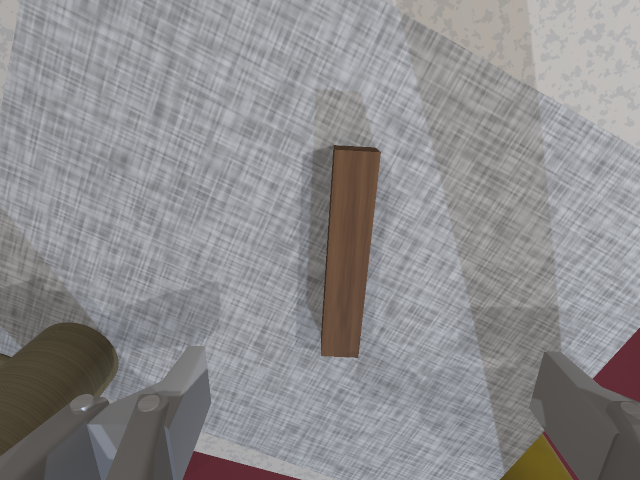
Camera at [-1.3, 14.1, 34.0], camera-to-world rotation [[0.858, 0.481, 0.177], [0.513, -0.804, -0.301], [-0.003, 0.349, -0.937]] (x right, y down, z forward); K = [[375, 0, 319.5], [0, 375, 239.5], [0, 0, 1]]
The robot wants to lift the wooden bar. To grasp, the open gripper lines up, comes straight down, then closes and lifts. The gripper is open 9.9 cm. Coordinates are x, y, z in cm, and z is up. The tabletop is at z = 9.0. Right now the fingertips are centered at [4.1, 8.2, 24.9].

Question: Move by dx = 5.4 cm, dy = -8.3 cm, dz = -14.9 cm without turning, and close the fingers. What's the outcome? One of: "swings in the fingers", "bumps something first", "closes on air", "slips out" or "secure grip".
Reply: secure grip

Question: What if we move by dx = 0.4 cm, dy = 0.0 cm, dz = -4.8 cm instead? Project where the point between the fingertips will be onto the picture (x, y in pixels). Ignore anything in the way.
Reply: [366, 304]

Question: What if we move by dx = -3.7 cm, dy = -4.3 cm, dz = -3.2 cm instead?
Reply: [225, 358]

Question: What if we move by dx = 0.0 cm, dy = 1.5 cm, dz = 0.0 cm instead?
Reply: [402, 342]

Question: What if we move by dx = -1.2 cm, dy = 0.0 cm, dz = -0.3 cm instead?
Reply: [337, 354]
